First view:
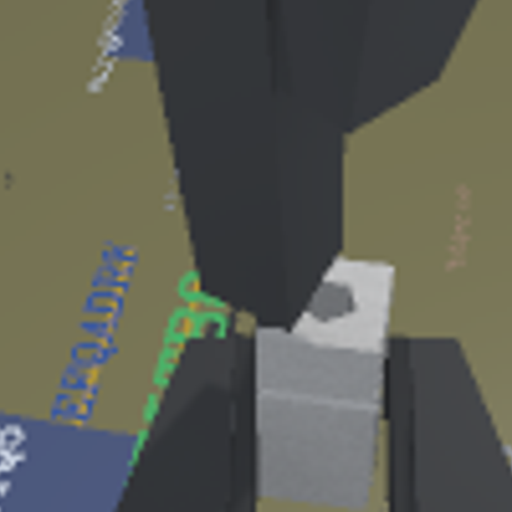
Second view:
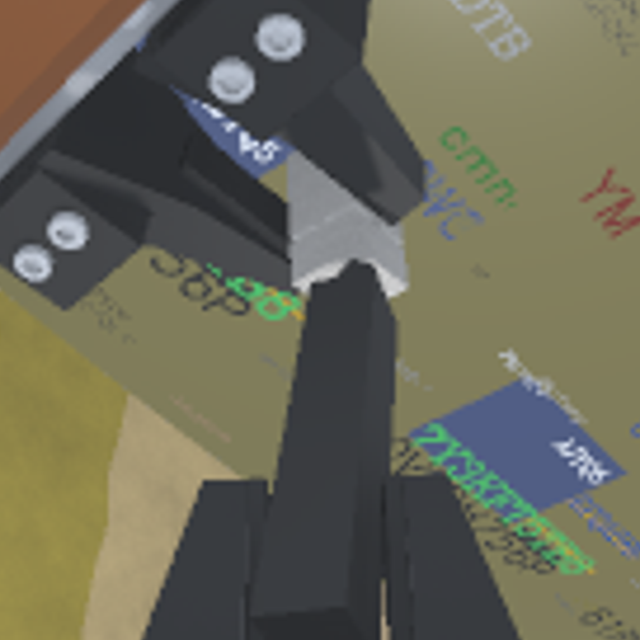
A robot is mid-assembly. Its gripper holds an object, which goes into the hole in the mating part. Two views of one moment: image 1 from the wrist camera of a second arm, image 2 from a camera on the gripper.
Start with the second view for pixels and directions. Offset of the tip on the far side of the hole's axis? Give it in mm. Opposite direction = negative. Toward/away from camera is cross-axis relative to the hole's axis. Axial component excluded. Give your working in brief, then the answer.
The second view: tip at x=358, y=274, hole at x=350, y=285
The first view: tip at x=276, y=305, hole at x=327, y=300
Let g be the gap along the axis, d the offset away from the second view's camera, and s the offset to the right in the second view
s ≈ 1.1 mm
In the second view it looks -1.4 mm out along the axis: 0.79 g + 0.61 d = -1.4
In the first view it looks -4.3 mm across the axis (right is positive): 0.65 d - 0.76 s = -4.3
Solving: g = 2.3 mm, d = -5.3 mm
So: -5.3
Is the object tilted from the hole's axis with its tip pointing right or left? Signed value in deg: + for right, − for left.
7
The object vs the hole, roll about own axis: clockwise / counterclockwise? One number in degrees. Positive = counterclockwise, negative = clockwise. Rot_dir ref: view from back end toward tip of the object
-19
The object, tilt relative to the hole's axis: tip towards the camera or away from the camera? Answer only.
away
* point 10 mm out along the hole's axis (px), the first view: x=331, y=215
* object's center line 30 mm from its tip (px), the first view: x=255, y=77
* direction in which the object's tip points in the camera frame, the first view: [0.00, 0.70, 0.71]
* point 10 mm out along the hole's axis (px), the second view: x=355, y=348
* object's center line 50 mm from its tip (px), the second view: x=320, y=601
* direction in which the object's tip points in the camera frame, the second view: [0.10, -0.56, 0.82]
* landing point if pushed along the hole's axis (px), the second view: x=356, y=259
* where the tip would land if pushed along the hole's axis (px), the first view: x=275, y=324
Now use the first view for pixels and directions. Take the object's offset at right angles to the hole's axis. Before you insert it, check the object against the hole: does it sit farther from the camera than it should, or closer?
Closer
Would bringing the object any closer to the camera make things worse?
Yes
